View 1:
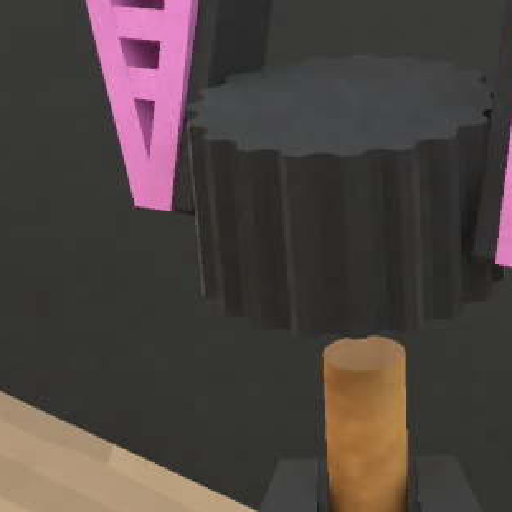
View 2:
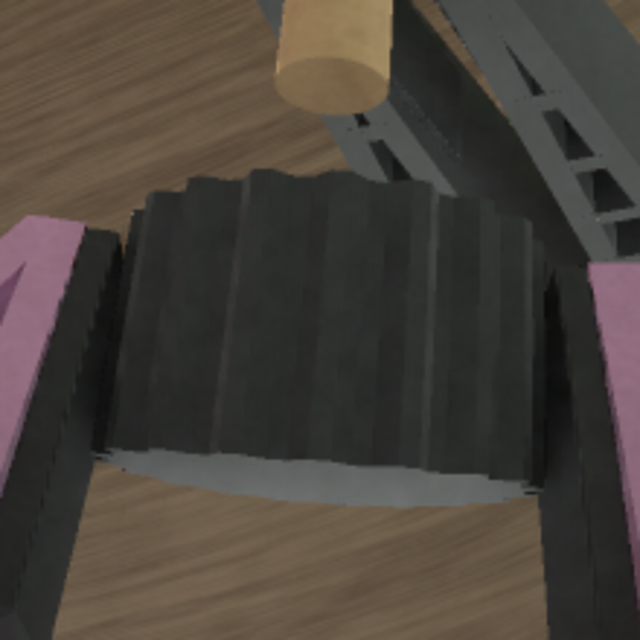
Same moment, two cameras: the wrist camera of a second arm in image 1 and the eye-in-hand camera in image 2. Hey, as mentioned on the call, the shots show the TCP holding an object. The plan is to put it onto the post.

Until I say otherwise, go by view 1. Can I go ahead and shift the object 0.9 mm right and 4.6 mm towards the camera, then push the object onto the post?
No. That move goes the wrong way. Tilt the object's rear end 2° away from the camera, pivoting on its leading end. Move the object 0.9 mm right and 4.6 mm away from the camera. Then push it straight on.
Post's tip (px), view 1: (364, 352)
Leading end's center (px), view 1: (352, 270)
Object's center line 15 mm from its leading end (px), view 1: (344, 125)
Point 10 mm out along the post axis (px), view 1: (361, 262)
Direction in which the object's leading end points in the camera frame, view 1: [0.06, 0.92, 0.39]
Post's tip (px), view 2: (331, 87)
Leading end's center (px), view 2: (336, 250)
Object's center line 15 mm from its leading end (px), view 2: (319, 452)
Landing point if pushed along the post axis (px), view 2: (346, 118)
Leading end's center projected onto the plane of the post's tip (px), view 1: (355, 372)

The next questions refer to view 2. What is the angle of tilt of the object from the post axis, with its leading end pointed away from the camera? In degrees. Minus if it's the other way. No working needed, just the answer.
-2

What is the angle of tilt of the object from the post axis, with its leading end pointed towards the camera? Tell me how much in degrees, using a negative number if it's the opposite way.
2
